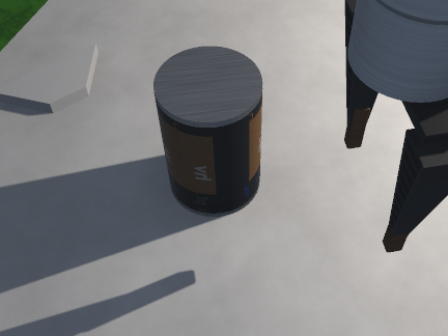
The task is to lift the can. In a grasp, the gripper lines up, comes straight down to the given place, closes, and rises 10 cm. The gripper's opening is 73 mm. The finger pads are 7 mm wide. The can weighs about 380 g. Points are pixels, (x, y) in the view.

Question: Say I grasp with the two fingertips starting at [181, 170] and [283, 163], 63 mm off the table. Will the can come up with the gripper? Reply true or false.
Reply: false
